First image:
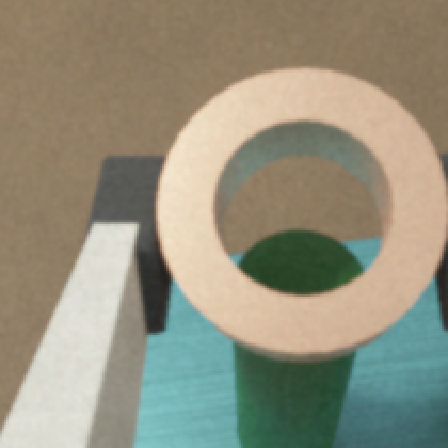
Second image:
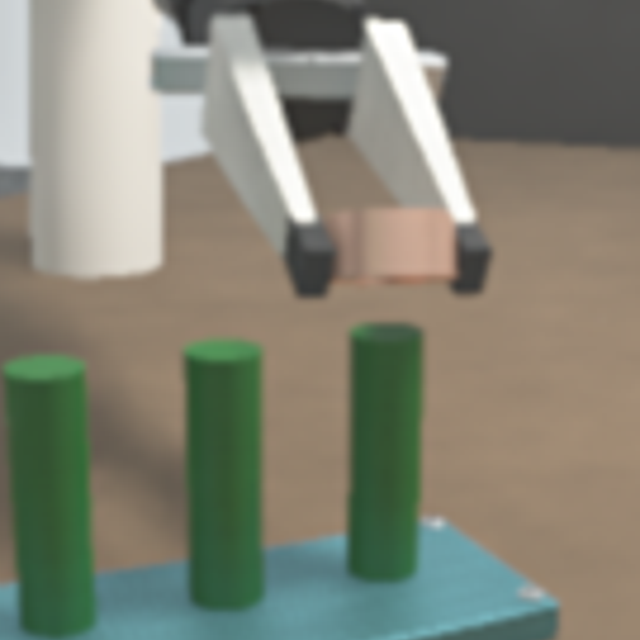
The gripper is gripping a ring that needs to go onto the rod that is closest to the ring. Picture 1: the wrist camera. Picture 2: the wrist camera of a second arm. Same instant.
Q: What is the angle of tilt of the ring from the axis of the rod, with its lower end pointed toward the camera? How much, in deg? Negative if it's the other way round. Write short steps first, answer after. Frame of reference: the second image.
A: If it were straight, the ring would be seen about 78° from end-on
It's seen about 94° from end-on
Its back end leans 94 - 78 = 16° away from the camera, so its lower end points toward the camera
Answer: 16

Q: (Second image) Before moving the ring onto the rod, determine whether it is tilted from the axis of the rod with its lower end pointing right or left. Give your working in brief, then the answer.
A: Lower end at (391,281)
10 mm back along its center line: (389,240)
If it were straight, that would be at (391,241)
The difference has a component of 1.8 px left
At about 4.07 px/mm, that's 1.8 / 4.07 = 0.4 mm
Its back end leans asin(0.4 / 10) = 2° that way, so its lower end points right
Answer: Right

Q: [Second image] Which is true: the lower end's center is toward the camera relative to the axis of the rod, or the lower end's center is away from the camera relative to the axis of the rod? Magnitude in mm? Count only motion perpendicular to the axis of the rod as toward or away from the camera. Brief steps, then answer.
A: The second image: lower end at (391,281), rod at (387,330)
The first image: lower end at (302,233), rod at (300,291)
Let g be the gap along the axis, d the offset away from the second image's camera, and s the offset to the right in the second image
s ≈ 0.9 mm
In the second image it looks 12.2 mm out along the axis: 0.97 g + 0.25 d = 12.2
In the first image it looks 7.4 mm out along the axis: 0.4 g - 0.9 d + 0.2 s = 7.4
Solving: g = 13.1 mm, d = -2.2 mm
Answer: Toward, 2.2 mm
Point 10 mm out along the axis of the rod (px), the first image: (303,260)
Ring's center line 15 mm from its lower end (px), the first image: (302,208)
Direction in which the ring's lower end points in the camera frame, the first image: [0.02, 0.22, 0.97]
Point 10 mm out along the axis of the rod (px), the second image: (387,291)
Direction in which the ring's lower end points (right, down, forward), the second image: [0.02, 0.99, -0.14]
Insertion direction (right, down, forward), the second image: [0.01, 0.99, 0.14]
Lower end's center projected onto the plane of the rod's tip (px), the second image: (390,333)
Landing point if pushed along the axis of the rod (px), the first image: (298,276)
